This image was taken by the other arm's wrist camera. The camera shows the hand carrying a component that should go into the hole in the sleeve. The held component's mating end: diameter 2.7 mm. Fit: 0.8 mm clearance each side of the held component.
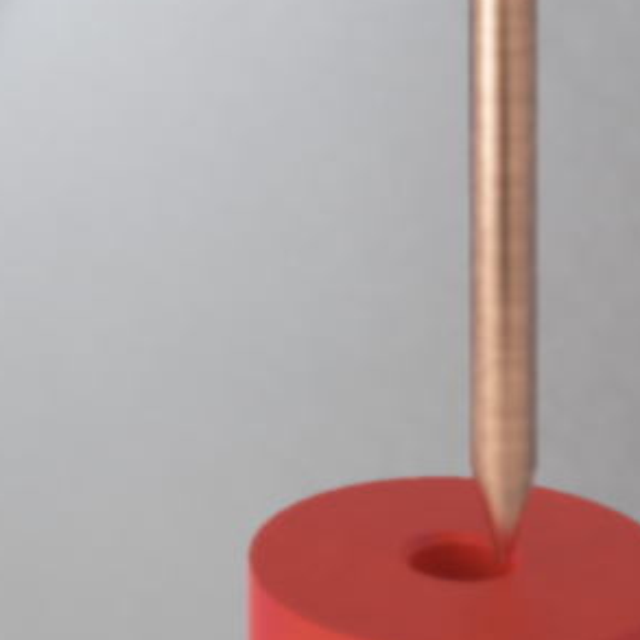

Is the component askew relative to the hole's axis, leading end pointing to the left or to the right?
right

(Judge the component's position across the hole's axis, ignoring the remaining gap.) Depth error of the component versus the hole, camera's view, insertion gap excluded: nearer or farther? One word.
nearer

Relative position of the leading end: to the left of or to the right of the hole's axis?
right

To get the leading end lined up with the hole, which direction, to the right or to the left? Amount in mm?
1.8 mm left

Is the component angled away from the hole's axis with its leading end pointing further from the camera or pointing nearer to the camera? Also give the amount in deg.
17 degrees nearer

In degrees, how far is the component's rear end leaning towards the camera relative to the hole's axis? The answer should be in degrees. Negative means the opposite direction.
-17
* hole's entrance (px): (461, 555)
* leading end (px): (504, 565)
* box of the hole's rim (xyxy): [409, 534, 513, 577]
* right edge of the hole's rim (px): (513, 558)
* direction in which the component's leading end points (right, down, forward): [0.01, 1.00, 0.05]
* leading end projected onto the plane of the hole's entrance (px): (504, 570)
